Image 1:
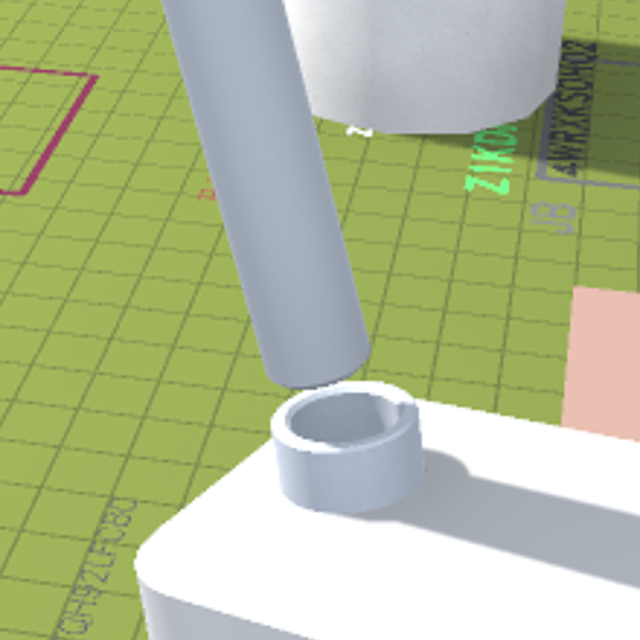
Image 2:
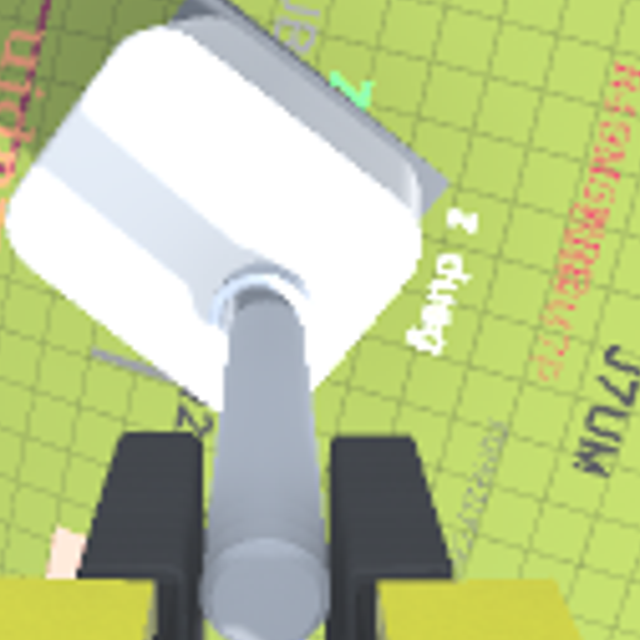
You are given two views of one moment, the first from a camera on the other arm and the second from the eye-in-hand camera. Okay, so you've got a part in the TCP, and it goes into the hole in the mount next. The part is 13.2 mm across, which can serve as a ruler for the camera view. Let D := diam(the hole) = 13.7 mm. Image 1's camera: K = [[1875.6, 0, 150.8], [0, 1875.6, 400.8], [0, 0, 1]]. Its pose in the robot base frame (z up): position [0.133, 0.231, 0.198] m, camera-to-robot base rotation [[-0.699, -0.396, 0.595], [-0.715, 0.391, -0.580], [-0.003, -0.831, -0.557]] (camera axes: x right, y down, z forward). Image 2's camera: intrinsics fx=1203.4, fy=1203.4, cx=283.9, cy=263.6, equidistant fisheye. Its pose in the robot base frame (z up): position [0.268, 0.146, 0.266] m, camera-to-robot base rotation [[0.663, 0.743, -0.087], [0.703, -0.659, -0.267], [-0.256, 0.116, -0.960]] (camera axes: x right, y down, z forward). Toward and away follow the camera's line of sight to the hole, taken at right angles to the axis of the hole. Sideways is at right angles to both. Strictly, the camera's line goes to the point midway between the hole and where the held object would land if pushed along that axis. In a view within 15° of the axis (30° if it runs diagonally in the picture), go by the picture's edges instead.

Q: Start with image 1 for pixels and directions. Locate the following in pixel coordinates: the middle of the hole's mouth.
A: [344, 413]

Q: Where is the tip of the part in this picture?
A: [320, 368]

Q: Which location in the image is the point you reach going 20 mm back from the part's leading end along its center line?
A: [281, 221]

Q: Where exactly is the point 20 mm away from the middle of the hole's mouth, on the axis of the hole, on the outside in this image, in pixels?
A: [325, 267]

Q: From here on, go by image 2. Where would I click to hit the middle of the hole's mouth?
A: [259, 325]

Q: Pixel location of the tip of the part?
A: [266, 336]

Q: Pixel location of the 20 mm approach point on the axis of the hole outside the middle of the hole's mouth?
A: [243, 361]

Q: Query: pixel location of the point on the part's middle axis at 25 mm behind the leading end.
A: [266, 386]

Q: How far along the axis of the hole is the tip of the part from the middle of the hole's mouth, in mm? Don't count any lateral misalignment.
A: 6.8 mm

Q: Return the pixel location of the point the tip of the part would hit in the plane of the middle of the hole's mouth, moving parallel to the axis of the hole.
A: [271, 324]

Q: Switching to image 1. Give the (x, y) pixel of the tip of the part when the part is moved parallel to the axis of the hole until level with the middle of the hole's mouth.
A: [326, 416]

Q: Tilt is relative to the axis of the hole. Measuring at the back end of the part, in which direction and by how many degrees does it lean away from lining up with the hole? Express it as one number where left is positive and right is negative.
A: +7°

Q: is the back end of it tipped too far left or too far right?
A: left

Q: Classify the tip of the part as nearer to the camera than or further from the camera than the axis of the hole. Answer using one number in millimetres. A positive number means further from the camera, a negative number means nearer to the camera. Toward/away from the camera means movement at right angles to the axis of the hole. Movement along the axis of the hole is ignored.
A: -0.2

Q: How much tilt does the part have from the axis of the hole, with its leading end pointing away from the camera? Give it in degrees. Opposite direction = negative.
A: 0

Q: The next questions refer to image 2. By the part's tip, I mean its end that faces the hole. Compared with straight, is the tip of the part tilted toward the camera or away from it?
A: The tip is tilted 3° away from the camera.

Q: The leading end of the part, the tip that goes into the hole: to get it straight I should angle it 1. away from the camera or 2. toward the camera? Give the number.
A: 2
